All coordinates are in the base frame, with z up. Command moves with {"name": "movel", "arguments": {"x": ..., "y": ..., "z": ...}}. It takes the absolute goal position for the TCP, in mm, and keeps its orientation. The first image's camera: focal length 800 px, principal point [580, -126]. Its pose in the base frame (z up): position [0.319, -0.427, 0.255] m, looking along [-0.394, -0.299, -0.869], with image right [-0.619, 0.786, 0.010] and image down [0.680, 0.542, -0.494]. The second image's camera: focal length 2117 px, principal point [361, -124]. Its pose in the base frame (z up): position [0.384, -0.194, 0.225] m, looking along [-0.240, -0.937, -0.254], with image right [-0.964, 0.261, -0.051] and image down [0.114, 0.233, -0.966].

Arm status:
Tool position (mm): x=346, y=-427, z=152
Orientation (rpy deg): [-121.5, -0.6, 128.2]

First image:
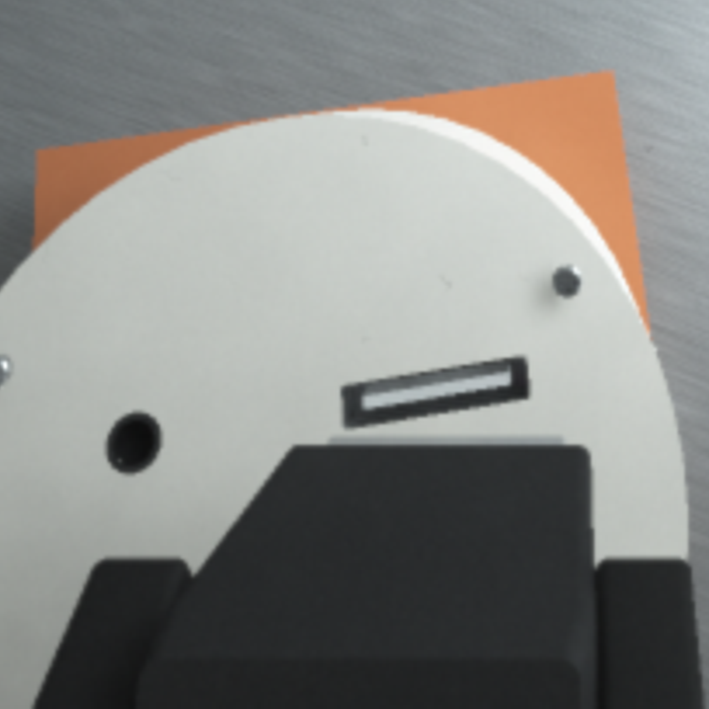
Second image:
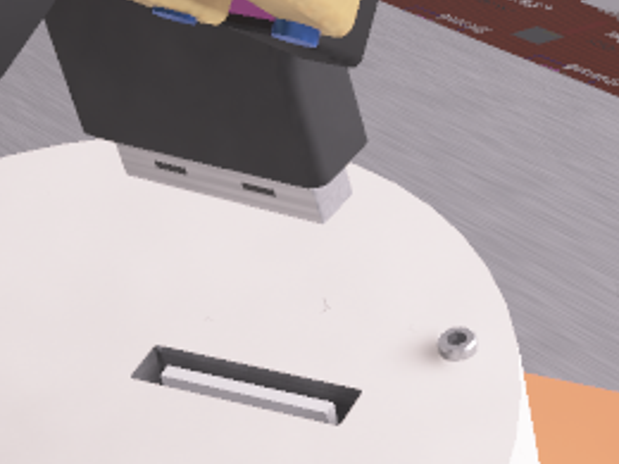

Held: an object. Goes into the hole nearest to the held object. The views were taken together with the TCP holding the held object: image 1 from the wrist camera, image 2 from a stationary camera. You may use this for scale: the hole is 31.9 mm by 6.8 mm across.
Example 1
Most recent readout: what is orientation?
[-121.5, -0.6, 128.2]
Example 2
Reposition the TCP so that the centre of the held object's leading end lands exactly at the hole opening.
{"name": "movel", "arguments": {"x": 345, "y": -436, "z": 121}}
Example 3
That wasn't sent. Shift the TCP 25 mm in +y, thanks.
{"name": "movel", "arguments": {"x": 346, "y": -402, "z": 152}}
